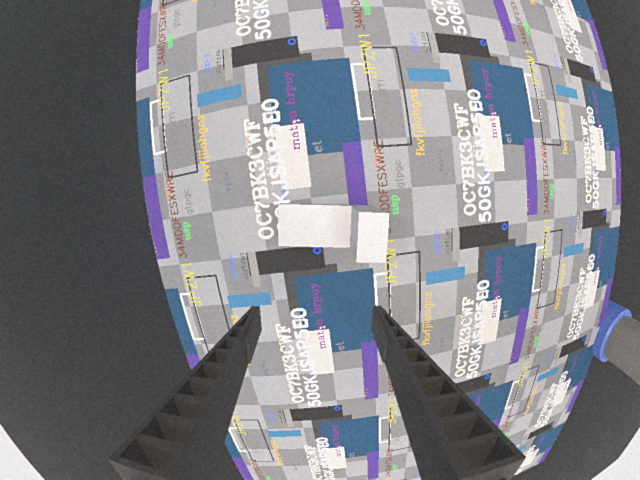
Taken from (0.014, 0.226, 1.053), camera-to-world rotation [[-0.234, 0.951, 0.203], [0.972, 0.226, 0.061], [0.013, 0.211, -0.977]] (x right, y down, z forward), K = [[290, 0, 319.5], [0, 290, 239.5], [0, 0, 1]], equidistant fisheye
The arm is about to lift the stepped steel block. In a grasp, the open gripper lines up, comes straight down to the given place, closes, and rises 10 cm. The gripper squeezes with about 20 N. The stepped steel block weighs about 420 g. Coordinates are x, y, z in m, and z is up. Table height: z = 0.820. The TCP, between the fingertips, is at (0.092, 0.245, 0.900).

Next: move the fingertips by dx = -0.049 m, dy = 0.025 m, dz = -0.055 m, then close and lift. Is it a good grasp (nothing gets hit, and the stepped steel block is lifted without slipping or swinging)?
Yes.
